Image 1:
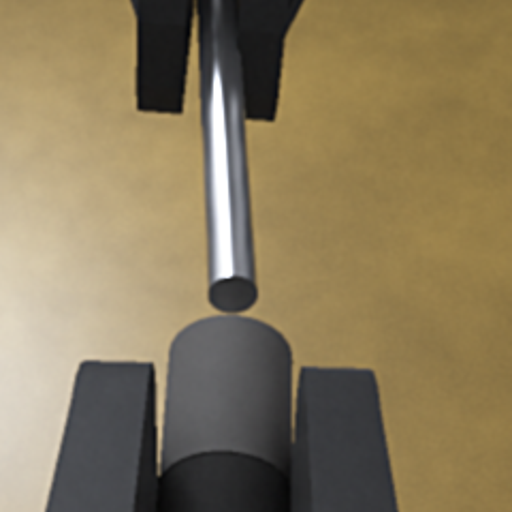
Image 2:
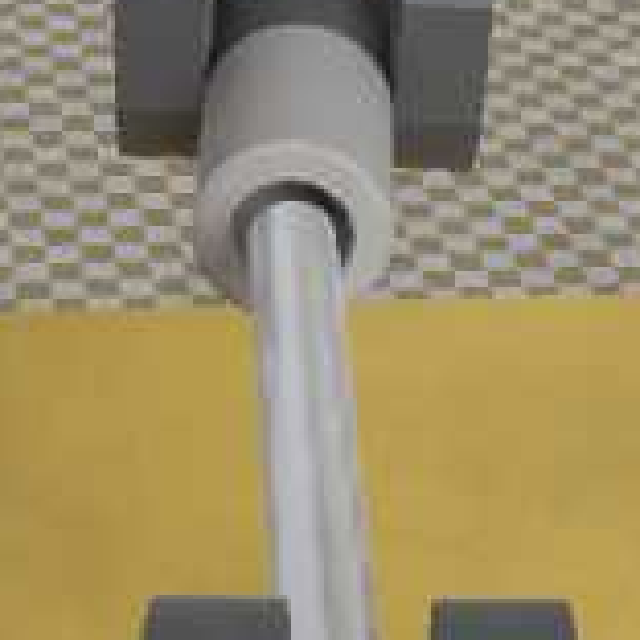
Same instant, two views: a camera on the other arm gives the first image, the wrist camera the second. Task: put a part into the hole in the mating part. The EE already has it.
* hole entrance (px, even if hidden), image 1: (230,354)
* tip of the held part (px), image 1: (232,294)
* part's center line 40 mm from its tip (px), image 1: (217,19)
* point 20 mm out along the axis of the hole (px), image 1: (238,183)
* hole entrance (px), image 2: (292,237)
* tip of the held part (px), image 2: (292,239)
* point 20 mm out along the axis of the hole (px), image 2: (281,466)
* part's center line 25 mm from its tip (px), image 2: (321,580)
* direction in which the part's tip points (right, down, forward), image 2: [-0.09, -0.66, 0.75]
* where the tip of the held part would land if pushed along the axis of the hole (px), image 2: (294,195)
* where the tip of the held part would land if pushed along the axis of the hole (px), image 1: (231,334)
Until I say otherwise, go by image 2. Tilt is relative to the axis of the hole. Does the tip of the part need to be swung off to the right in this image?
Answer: Yes.
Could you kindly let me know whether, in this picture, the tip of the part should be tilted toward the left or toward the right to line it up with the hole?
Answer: The tip should be tilted toward the right.
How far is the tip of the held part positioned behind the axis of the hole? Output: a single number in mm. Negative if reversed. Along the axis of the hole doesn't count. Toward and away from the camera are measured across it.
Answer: -2
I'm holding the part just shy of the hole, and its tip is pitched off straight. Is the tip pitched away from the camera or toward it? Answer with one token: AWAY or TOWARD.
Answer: TOWARD
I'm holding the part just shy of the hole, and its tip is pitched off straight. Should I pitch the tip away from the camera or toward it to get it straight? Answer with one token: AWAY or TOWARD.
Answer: AWAY
